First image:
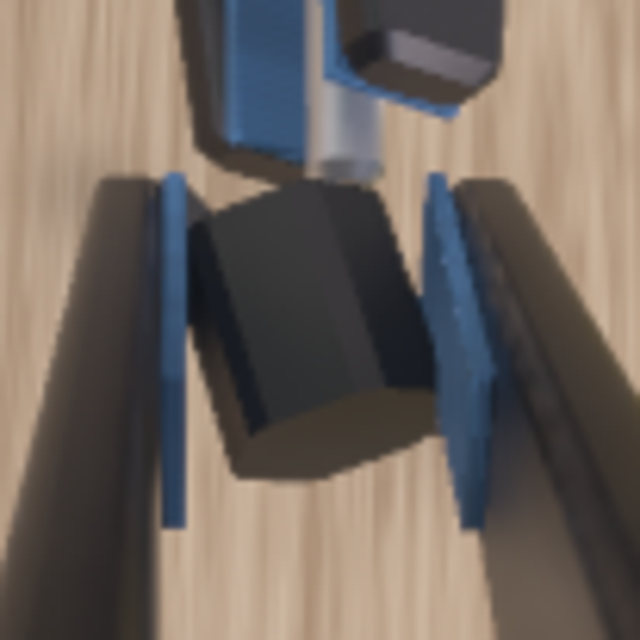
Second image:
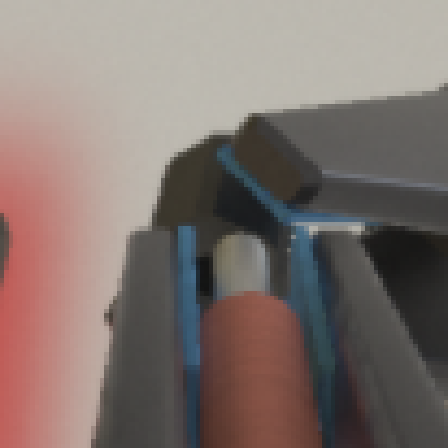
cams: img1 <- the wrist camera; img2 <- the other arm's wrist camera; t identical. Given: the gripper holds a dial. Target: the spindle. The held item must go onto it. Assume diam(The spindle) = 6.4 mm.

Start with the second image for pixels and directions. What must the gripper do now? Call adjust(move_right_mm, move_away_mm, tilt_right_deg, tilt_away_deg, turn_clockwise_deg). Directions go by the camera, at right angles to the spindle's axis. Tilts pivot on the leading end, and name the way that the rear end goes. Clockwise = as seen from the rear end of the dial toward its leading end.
adjust(3.5, -4.8, -10, 11, 0)
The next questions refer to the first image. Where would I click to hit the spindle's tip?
(347,188)
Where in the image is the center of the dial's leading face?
(275,231)
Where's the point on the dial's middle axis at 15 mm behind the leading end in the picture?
(329,397)
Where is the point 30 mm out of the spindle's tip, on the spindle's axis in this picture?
(357,539)
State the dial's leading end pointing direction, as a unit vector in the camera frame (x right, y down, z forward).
[-0.25, -0.86, 0.43]
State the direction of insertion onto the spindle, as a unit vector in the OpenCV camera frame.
[0.01, -0.90, 0.43]
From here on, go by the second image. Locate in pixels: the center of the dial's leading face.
(212,276)
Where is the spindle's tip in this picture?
(239,252)
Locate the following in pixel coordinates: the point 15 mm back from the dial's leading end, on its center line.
(227,205)
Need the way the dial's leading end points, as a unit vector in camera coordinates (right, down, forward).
[-0.16, 0.61, -0.78]
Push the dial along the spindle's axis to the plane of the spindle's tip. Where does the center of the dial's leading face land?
(213,290)
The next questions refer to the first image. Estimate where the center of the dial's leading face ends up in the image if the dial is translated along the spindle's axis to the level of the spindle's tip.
(274,186)
